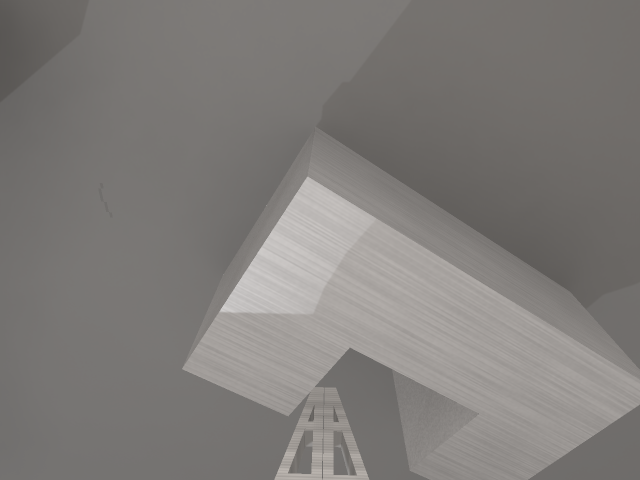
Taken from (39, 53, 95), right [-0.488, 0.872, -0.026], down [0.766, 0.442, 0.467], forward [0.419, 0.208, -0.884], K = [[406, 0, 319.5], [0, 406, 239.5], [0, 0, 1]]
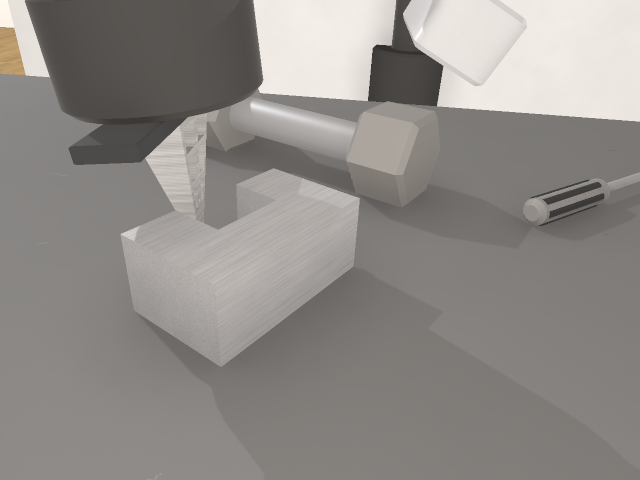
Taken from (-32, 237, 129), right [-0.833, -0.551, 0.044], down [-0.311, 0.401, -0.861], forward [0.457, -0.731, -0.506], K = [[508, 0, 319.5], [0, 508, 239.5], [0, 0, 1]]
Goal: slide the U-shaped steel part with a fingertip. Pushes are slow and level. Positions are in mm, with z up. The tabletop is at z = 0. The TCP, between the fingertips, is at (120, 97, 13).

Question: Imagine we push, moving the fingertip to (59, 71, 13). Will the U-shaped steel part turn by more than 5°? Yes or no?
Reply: Yes

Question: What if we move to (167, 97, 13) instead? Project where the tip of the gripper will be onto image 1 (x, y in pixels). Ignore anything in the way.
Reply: (255, 476)

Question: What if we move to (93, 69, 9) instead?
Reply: (281, 270)

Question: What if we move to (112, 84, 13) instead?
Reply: (295, 354)

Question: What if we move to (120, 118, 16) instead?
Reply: (387, 427)
